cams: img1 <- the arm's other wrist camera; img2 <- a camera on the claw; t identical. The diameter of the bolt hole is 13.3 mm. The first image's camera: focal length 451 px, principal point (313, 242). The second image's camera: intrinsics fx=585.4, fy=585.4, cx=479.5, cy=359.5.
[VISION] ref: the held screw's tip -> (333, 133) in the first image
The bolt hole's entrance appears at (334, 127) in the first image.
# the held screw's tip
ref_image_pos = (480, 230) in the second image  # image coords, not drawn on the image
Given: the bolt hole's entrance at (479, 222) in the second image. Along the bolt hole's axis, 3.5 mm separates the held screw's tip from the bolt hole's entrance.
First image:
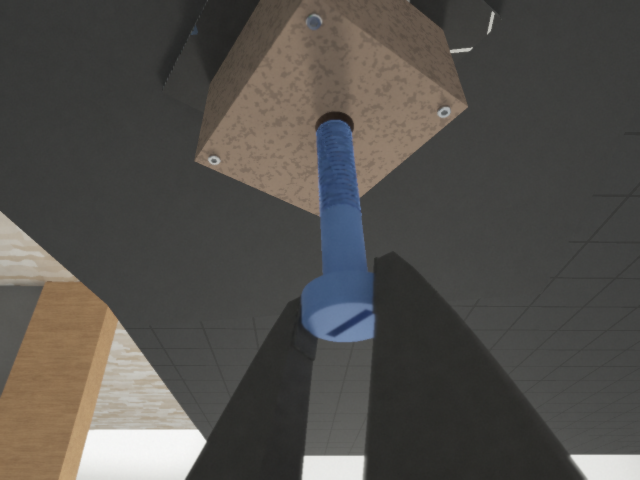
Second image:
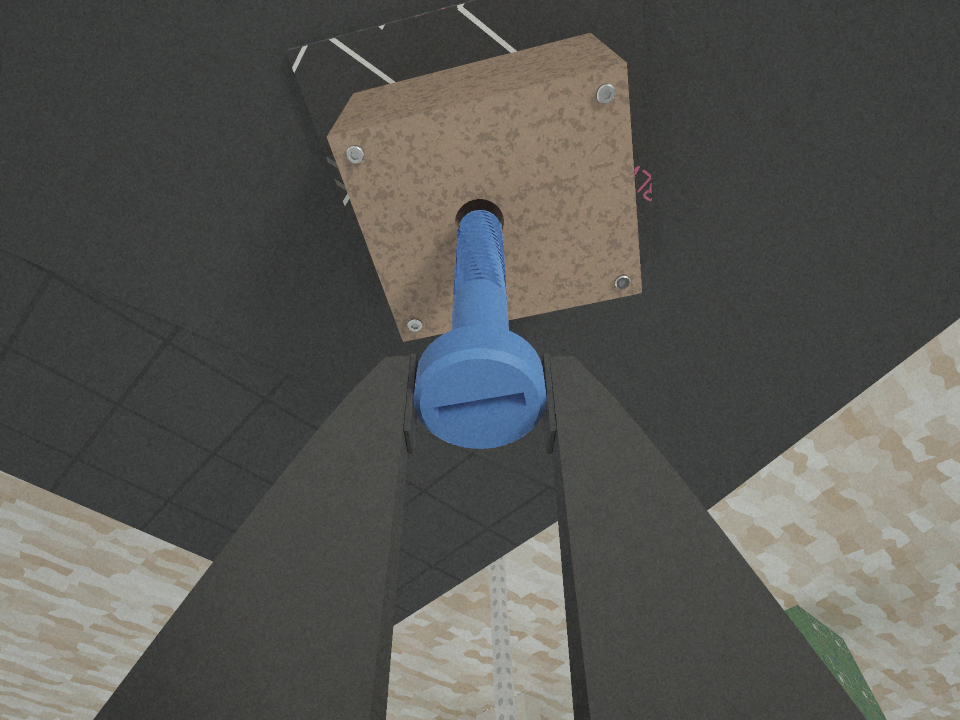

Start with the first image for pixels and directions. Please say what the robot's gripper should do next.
It's lined up and straight, so guide it straight in.
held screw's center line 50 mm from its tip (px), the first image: (343, 255)
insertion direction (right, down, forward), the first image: [-0.01, -0.81, 0.58]
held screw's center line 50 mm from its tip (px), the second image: (480, 338)
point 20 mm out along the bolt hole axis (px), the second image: (481, 256)
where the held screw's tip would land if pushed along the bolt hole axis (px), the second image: (479, 224)
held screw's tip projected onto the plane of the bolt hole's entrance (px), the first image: (333, 126)
